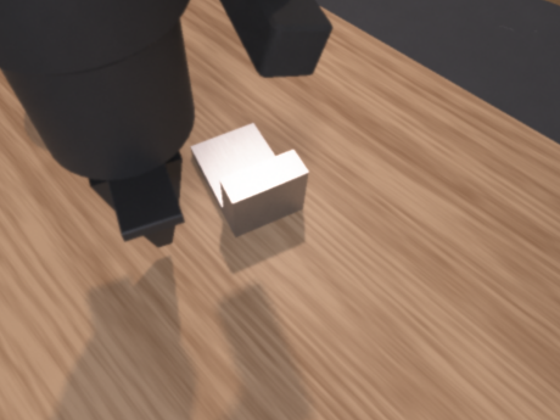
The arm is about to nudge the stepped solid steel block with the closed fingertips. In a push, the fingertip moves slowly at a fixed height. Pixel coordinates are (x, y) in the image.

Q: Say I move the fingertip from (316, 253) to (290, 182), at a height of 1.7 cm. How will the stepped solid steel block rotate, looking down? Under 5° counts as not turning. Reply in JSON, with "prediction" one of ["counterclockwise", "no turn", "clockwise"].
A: {"prediction": "counterclockwise"}
